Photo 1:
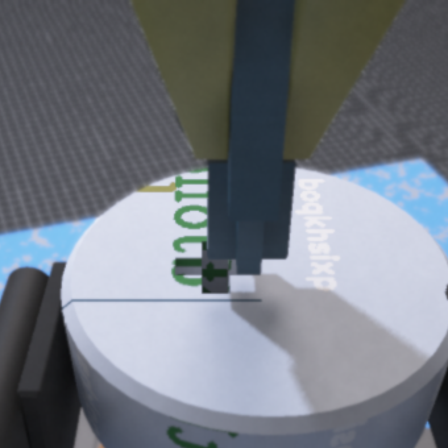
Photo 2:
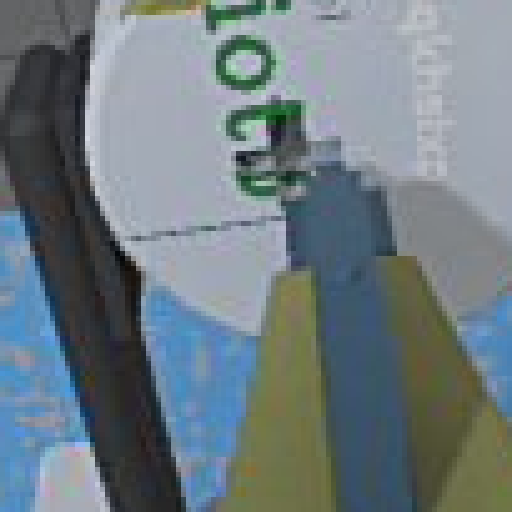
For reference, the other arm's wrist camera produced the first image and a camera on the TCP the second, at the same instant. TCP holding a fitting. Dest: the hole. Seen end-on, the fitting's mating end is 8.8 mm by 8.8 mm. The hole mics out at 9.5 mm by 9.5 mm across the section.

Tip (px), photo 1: (246, 253)
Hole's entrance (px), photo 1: (215, 266)
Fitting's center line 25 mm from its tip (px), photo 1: (257, 13)
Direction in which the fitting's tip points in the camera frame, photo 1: [0.00, 0.75, 0.67]
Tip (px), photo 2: (335, 205)
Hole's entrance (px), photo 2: (290, 160)
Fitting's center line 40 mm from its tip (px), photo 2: (374, 503)
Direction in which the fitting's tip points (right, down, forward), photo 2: [-0.06, -0.64, 0.77]
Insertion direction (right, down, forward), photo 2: [-0.08, -0.71, 0.70]
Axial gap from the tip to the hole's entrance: 4.0 mm
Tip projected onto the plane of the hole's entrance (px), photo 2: (331, 180)
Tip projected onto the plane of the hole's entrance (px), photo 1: (245, 281)

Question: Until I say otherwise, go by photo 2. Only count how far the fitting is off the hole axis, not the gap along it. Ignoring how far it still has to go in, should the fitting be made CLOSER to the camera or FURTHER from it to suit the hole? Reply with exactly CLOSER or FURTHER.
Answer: CLOSER

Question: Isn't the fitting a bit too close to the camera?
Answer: No

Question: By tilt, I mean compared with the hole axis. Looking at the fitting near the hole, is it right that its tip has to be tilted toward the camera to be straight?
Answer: Yes

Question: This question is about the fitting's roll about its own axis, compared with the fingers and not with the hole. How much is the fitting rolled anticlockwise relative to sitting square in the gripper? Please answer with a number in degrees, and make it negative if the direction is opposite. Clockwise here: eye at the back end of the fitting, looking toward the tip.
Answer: 0

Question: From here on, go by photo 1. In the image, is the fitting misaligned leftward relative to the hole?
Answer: No
